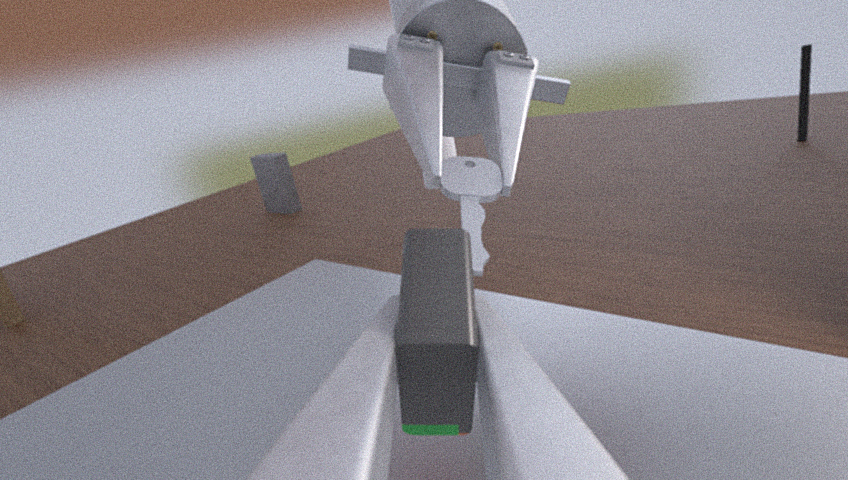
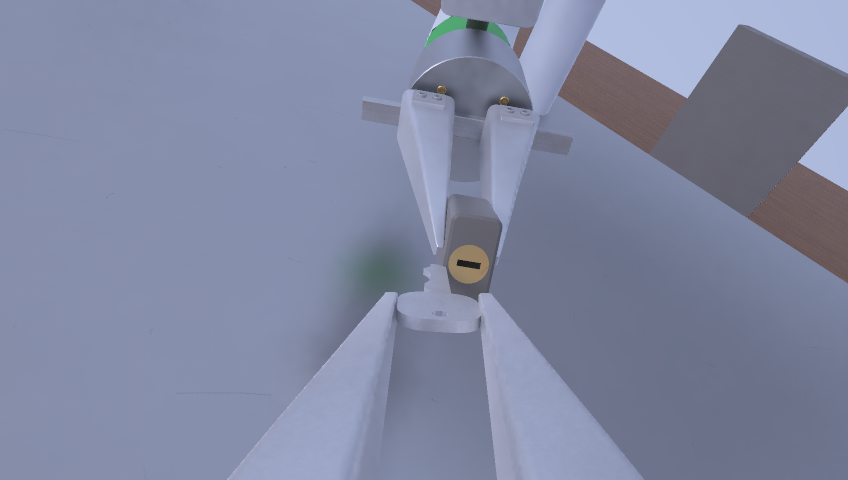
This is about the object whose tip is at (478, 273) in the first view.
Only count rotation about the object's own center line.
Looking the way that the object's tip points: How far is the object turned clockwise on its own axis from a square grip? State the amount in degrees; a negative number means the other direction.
+4
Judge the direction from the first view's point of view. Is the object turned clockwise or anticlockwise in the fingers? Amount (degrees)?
4° anticlockwise
